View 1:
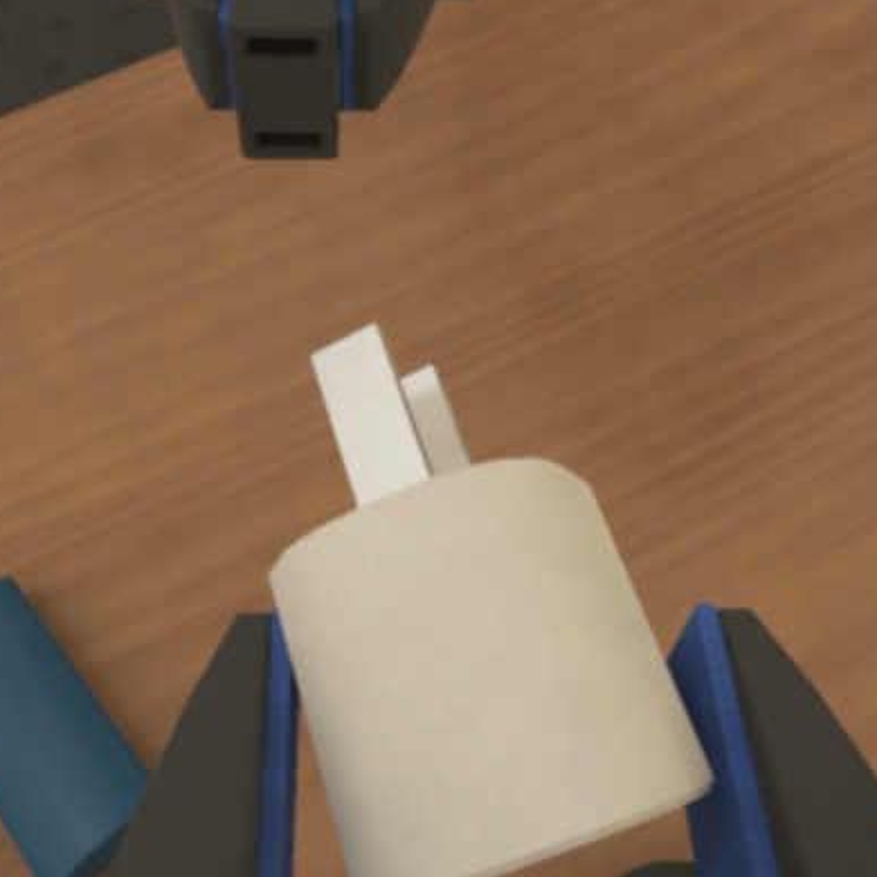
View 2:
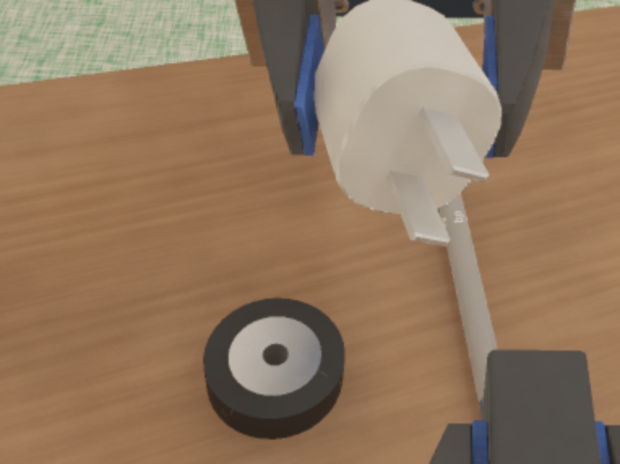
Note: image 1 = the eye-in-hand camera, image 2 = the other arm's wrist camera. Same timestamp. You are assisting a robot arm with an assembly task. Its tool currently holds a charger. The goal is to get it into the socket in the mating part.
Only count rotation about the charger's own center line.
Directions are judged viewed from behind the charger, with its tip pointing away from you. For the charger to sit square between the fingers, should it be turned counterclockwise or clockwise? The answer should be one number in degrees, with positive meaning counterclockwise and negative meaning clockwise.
-27
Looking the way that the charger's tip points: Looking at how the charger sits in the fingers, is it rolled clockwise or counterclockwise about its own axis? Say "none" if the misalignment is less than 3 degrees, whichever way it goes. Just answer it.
counterclockwise
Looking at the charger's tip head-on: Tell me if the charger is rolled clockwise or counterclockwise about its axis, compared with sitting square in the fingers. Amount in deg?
clockwise, 27 degrees
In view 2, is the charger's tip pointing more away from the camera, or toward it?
toward
